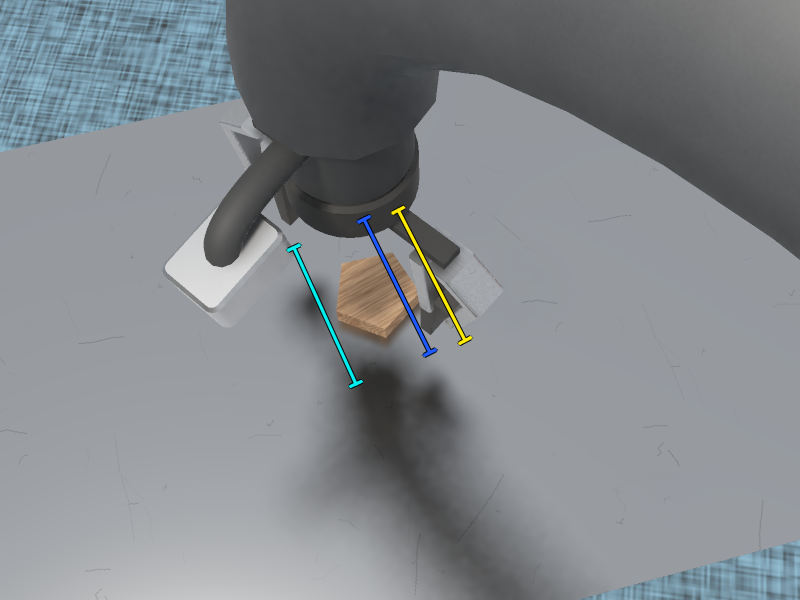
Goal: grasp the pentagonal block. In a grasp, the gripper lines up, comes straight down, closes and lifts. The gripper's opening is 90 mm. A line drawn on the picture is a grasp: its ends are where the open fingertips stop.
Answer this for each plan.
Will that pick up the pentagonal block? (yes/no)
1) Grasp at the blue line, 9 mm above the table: yes
